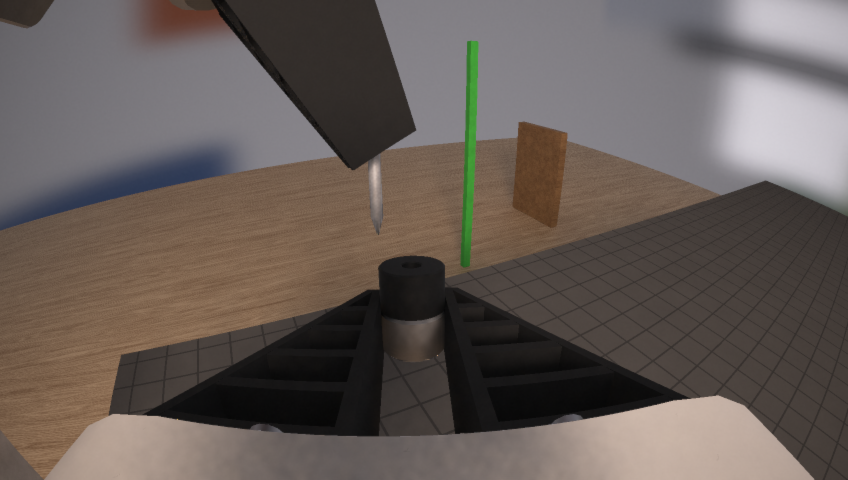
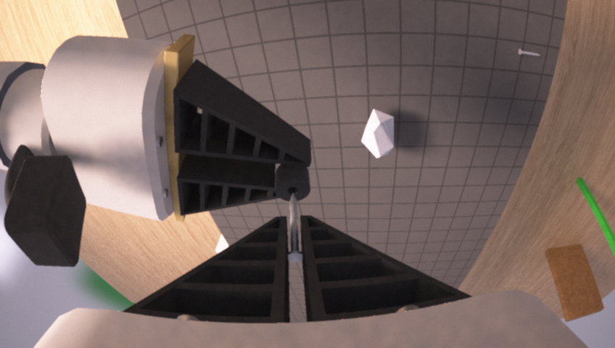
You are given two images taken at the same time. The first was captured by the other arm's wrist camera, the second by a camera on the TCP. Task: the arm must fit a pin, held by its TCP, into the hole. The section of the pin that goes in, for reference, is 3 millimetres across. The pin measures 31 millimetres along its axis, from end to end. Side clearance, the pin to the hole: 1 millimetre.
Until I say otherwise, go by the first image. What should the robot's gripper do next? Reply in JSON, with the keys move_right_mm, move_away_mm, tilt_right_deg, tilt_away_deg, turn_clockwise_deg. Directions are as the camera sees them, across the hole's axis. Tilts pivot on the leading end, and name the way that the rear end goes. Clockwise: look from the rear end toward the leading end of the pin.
{"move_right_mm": 7.9, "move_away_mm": 1.6, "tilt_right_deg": 1, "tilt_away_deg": 0, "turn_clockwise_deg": 0}
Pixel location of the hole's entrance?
(411, 264)
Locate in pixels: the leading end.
(378, 234)
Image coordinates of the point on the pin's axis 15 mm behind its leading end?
(374, 172)
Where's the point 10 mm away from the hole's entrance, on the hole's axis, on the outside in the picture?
(410, 225)
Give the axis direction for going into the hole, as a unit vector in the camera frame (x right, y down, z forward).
[0.02, 0.97, 0.25]
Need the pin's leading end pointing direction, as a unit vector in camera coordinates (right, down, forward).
[0.03, 0.97, 0.26]
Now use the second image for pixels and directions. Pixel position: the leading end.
(293, 193)
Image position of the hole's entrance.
(292, 190)
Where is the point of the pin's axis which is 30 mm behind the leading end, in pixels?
(295, 255)
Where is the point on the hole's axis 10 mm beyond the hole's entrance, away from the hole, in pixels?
(293, 207)
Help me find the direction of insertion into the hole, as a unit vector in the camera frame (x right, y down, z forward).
[-0.06, -0.71, 0.70]
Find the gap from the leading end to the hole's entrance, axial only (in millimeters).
8.5 mm
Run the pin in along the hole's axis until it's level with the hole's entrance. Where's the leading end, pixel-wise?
(292, 179)
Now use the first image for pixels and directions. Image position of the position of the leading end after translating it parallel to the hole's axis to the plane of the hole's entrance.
(379, 268)
